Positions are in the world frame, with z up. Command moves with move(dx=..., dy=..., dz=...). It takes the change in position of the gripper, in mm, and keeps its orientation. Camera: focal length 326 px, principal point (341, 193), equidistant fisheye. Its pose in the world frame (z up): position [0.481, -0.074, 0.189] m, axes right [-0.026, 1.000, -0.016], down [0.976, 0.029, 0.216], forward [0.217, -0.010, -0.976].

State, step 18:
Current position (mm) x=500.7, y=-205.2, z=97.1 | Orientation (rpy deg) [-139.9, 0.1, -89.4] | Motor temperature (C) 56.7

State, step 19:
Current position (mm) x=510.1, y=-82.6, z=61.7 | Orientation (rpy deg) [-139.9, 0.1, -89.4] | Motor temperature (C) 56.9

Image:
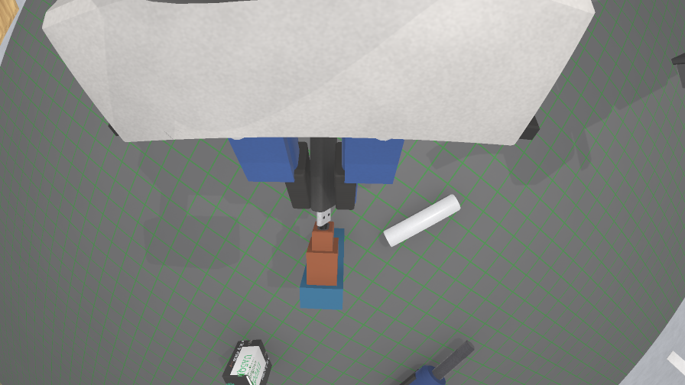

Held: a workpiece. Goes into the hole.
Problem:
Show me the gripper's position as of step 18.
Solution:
x=500.7, y=-205.2, z=97.1
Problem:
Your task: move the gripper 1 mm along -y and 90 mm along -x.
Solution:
move(dx=-90.0, dy=-1.0, dz=0.0)
